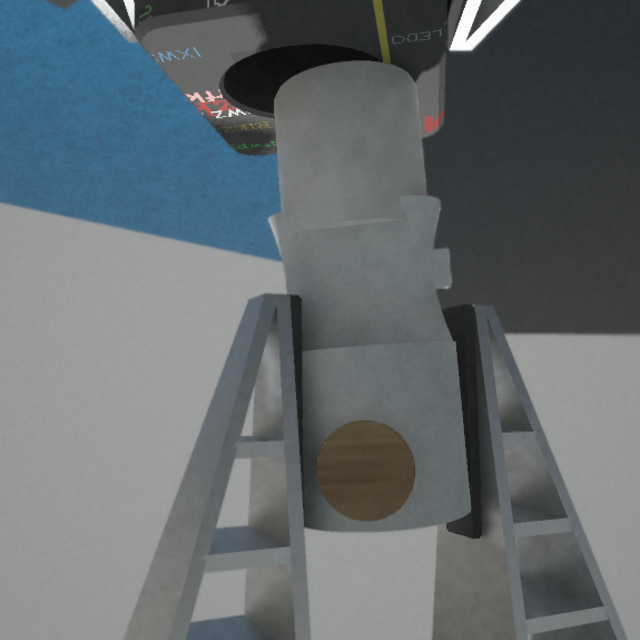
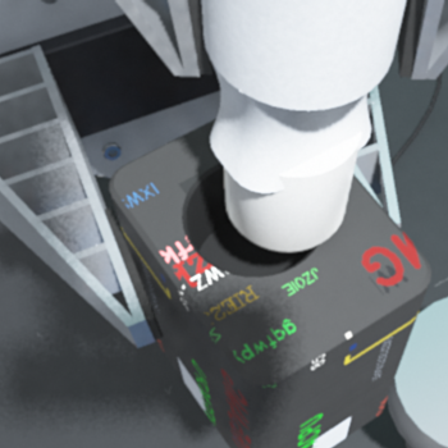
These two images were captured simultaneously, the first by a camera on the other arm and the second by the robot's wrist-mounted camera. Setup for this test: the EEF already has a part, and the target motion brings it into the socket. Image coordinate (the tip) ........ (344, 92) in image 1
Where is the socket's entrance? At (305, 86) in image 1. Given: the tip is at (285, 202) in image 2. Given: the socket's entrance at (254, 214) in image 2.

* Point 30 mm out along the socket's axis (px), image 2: (249, 89)
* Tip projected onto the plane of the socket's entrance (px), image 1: (344, 86)
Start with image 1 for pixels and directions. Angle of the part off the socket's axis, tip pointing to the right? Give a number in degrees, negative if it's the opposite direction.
-2
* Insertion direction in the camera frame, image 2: [-0.06, 0.39, 0.92]
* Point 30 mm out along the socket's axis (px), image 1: (313, 292)
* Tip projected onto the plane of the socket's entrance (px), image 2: (285, 205)
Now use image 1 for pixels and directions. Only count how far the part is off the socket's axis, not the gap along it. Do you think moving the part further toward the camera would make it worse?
No
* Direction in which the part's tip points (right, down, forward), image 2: [-0.09, 0.39, 0.91]
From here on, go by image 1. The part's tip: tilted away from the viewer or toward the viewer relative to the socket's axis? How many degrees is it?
Toward, 1 deg
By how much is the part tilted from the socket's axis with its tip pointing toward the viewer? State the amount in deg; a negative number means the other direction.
+1
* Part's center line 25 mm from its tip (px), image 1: (358, 262)
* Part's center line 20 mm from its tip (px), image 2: (292, 124)
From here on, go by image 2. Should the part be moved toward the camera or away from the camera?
toward the camera
